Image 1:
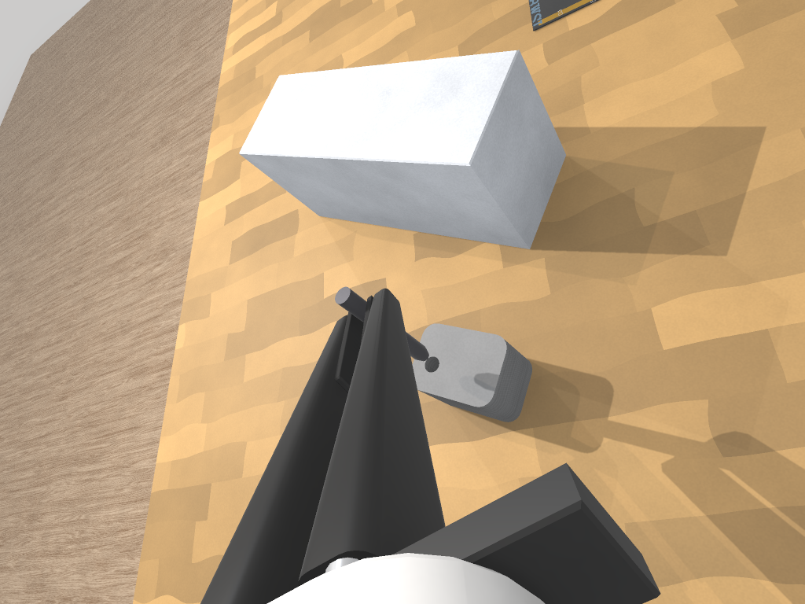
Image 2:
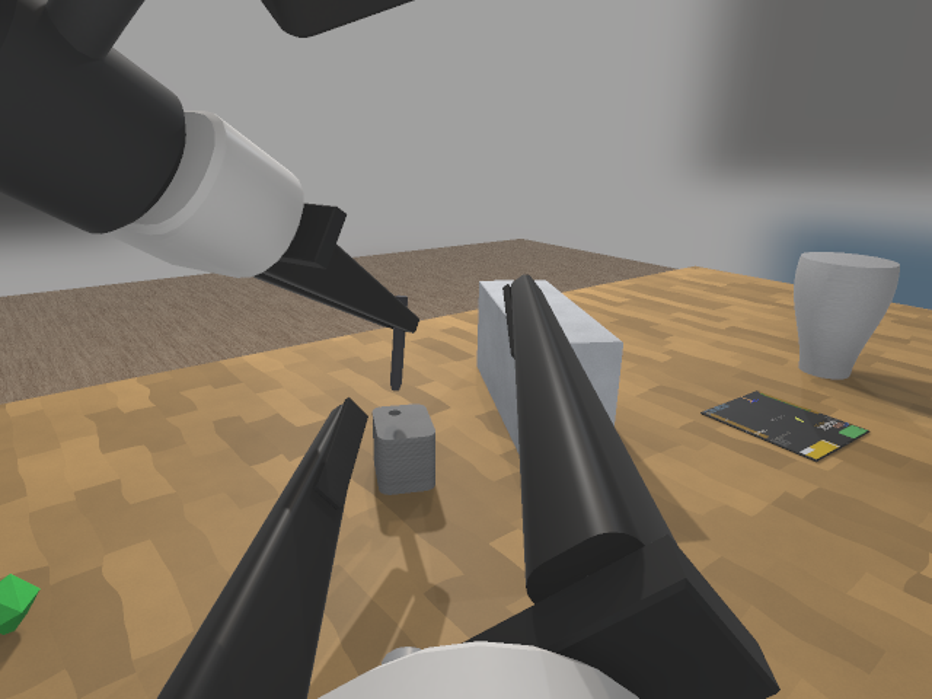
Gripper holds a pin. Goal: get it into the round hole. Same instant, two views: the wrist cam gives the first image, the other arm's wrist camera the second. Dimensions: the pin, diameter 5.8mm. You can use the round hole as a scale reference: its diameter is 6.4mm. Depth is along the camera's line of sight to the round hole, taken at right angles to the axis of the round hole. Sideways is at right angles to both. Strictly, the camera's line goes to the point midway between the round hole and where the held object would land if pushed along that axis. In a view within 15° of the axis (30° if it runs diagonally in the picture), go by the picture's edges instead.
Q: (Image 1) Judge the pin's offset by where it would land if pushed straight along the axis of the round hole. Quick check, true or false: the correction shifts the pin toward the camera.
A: False
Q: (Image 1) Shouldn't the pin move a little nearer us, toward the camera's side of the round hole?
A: No
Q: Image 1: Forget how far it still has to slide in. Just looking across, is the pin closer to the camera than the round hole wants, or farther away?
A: closer
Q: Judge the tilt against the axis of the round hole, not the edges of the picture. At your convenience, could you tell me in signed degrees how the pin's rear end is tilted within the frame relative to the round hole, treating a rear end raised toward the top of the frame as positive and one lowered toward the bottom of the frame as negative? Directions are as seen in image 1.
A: +4°
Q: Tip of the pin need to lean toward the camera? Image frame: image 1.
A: No
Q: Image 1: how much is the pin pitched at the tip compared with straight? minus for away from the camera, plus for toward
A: +7°
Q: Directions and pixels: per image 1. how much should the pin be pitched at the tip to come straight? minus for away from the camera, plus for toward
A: -7°
